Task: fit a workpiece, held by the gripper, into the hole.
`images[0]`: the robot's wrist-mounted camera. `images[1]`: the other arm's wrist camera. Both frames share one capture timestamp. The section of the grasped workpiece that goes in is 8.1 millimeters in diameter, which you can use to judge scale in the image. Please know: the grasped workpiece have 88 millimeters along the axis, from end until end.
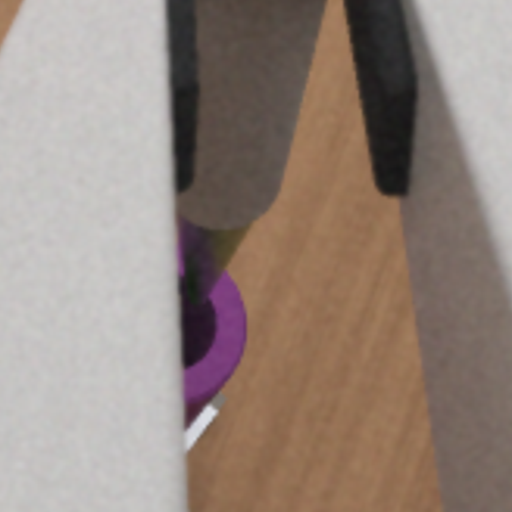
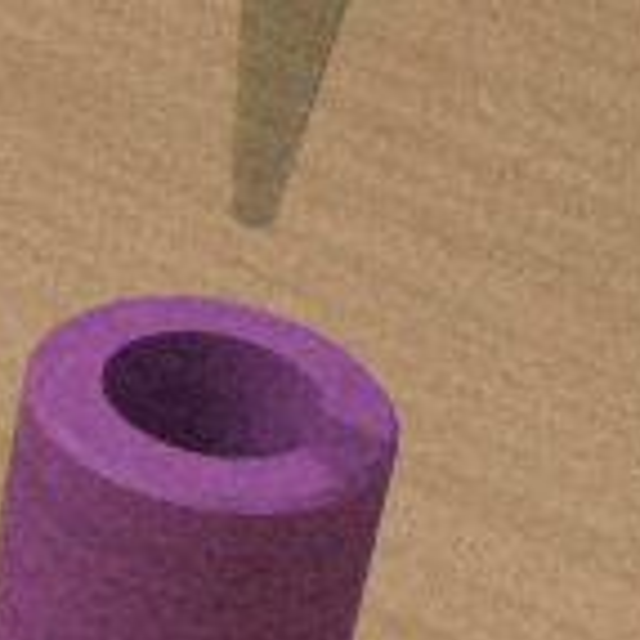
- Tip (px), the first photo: (198, 296)
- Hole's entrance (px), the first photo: (170, 321)
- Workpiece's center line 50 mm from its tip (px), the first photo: (239, 68)
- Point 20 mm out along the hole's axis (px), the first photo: (220, 249)
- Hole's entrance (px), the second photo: (214, 394)
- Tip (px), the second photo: (252, 213)
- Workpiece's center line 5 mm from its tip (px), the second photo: (273, 103)
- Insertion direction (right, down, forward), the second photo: [-0.15, 0.73, 0.66]
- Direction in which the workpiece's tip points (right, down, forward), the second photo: [-0.11, 0.63, 0.77]
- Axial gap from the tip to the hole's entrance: 7.2 mm
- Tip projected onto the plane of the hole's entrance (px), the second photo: (217, 381)
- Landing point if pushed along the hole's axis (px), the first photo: (180, 321)
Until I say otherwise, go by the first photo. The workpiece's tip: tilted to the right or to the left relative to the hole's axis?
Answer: Right
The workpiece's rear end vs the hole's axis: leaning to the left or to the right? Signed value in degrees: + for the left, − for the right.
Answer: +9
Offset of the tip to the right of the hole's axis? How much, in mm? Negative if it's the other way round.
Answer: +0.9
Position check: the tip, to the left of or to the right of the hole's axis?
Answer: Right
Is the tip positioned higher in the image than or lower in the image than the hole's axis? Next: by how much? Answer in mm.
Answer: Higher, 0.1 mm
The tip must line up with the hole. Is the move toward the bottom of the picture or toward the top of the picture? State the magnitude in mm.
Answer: Down, 0.1 mm
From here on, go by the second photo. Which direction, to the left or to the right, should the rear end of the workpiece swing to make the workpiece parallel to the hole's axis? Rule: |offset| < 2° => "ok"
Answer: ok
